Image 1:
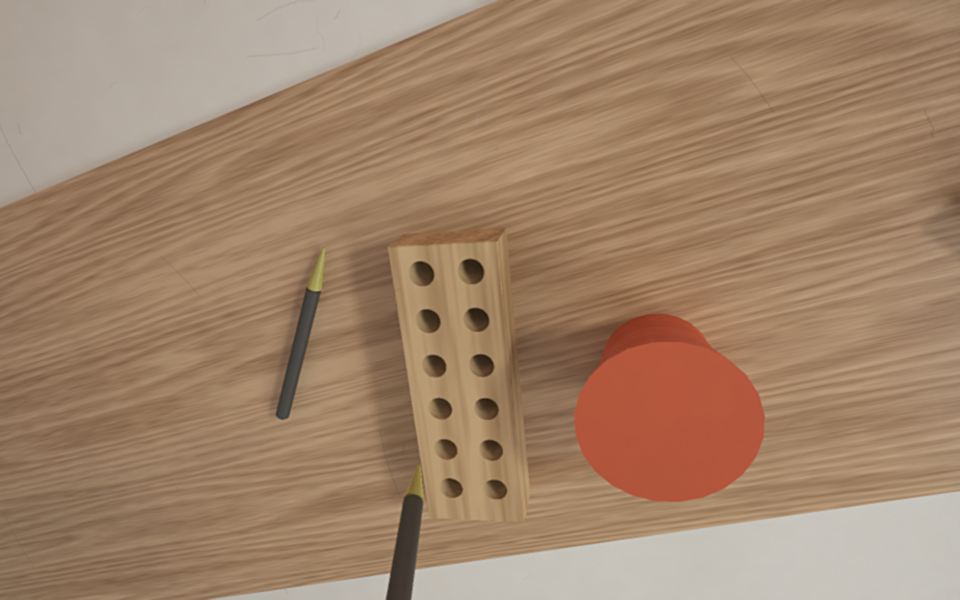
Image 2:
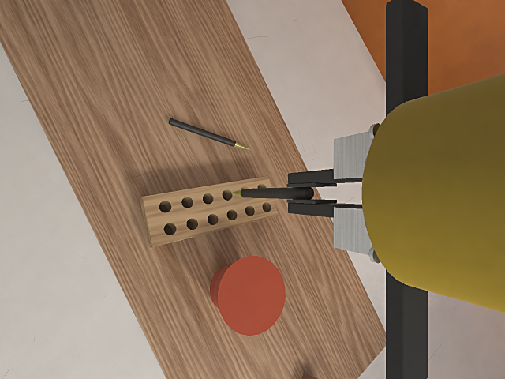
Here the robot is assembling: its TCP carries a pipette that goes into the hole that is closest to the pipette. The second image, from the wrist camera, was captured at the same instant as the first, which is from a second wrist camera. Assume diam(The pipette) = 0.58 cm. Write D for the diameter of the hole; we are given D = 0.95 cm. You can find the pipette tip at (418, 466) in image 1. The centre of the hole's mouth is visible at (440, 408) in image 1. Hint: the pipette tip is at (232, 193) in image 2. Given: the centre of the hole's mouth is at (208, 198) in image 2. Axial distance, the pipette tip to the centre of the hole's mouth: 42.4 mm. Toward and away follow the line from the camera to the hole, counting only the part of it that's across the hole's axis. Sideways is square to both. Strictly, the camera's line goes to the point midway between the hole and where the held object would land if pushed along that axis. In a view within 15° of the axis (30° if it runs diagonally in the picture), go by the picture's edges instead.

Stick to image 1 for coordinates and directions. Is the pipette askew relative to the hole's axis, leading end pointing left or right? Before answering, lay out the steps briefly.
Leading end at (418, 466)
50 mm back along its center line: (400, 584)
If it were straight, that would be at (359, 589)
The difference has a component of 34.7 px right
At about 4.23 px/mm, that's 34.7 / 4.23 = 8.2 mm
Its back end leans asin(8.2 / 50) = 9° that way, so its leading end points left
Final answer: left
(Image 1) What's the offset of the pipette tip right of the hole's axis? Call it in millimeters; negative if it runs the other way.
2.0
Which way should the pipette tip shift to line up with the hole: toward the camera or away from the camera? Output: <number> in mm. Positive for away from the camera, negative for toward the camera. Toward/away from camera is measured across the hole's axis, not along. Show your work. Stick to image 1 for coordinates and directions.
Image 1: leading end at (418, 466), hole at (440, 408)
Image 2: leading end at (232, 193), hole at (208, 198)
Let g be the gap along the axis, d the offset away from image 1's camera, and s the offset to the right in image 1
s ≈ 2.0 mm
In image 1 it looks 18.7 mm out along the axis: 0.55 g + 0.84 d - 0.01 s = 18.7
In image 2 it looks 16.6 mm out along the axis: 0.35 g - 0.62 d - 0.71 s = 16.6
Solving: g = 42.1 mm, d = -5.3 mm
Final answer: 5.3
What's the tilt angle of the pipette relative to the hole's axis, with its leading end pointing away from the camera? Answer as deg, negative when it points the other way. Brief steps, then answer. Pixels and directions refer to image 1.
If it were straight, the pipette would be seen about 39° from end-on
It's seen about 33° from end-on
Its back end leans 39 - 33 = 6° toward the camera, so its leading end points away from the camera
Final answer: 6
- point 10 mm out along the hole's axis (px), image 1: (433, 422)
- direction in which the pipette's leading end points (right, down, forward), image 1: [-0.01, -0.30, 0.95]
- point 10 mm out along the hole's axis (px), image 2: (211, 196)
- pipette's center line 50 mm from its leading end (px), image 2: (271, 193)
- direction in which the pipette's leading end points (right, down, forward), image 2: [-0.49, 0.00, 0.87]
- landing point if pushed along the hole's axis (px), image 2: (213, 203)
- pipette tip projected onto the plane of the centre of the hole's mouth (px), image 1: (450, 400)
